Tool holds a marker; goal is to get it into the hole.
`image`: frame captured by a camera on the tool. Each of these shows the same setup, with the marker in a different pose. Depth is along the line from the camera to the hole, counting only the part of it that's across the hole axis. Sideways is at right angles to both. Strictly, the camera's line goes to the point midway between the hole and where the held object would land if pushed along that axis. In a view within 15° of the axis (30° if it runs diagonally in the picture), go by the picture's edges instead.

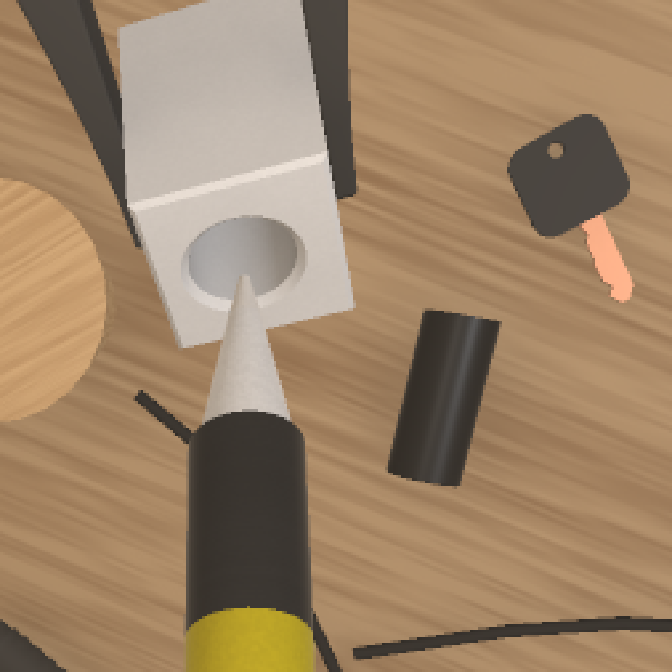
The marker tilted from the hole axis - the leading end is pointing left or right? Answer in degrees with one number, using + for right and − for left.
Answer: 4
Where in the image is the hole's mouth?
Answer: (243, 266)
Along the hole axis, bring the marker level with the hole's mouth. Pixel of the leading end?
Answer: (242, 267)

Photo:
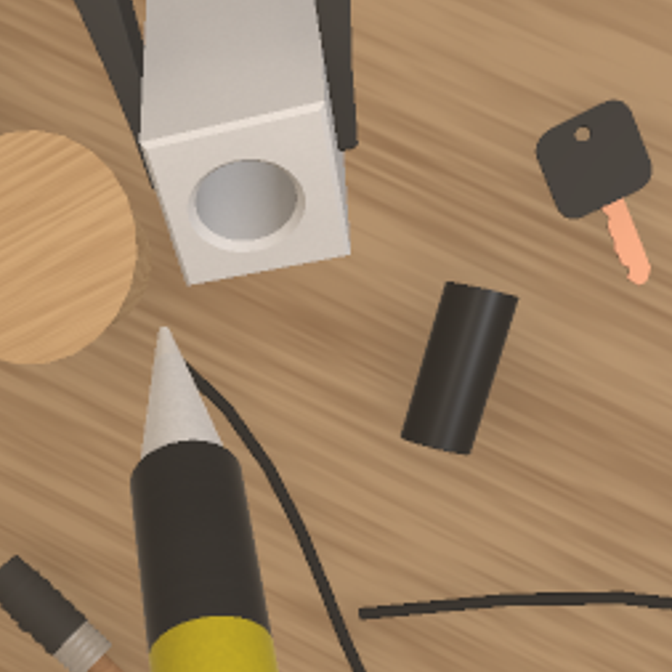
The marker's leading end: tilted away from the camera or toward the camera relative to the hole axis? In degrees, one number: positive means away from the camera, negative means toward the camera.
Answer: 6
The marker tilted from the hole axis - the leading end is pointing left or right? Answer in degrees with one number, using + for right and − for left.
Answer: -7
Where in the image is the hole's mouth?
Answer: (246, 207)
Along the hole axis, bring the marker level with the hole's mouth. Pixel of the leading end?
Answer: (167, 227)

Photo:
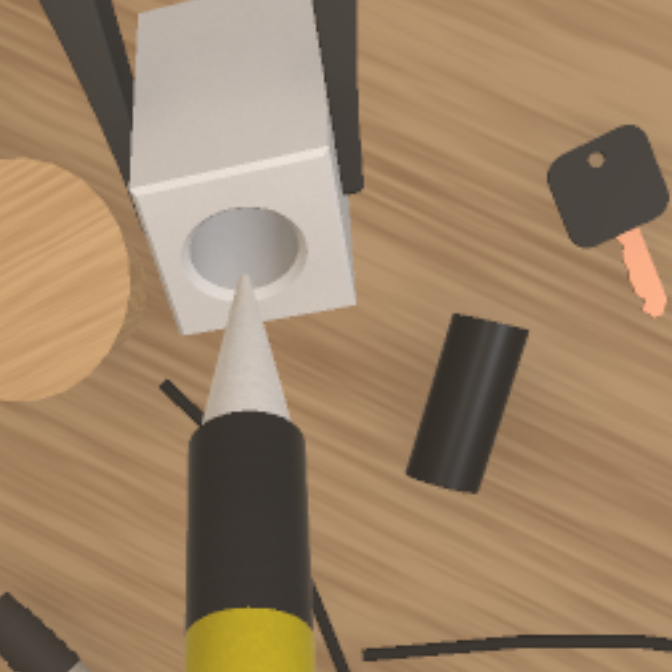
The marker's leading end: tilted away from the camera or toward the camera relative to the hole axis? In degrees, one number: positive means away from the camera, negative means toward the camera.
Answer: 0
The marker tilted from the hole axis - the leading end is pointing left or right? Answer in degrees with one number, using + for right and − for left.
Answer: 0
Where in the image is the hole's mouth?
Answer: (243, 256)
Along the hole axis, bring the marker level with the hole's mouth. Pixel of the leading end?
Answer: (243, 256)

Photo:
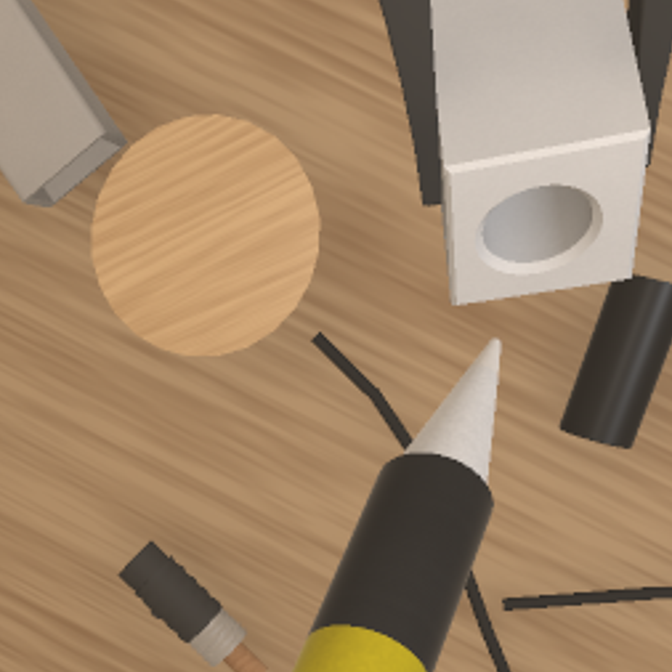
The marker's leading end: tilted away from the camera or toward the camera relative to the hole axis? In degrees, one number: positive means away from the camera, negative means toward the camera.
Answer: 14
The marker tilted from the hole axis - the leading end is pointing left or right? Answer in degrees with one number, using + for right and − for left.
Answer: 18
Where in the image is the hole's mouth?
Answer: (537, 231)
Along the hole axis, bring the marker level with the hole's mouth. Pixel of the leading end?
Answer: (481, 229)

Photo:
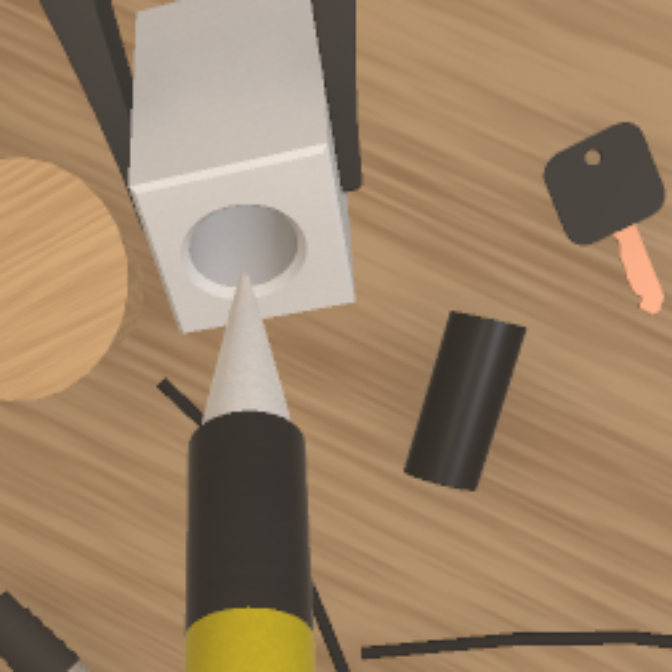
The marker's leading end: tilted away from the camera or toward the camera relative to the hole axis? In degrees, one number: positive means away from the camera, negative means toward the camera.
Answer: 0
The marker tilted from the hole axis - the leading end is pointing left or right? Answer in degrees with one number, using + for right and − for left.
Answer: 0
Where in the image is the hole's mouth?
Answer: (243, 253)
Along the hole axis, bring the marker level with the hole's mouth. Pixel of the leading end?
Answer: (243, 253)
